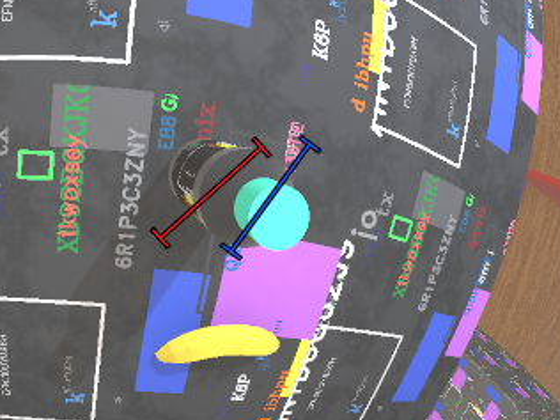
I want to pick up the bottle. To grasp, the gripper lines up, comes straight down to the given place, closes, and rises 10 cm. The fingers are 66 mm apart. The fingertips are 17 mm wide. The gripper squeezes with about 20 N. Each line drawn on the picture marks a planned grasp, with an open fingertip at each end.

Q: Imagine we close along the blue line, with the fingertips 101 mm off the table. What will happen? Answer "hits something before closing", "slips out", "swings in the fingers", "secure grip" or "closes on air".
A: secure grip
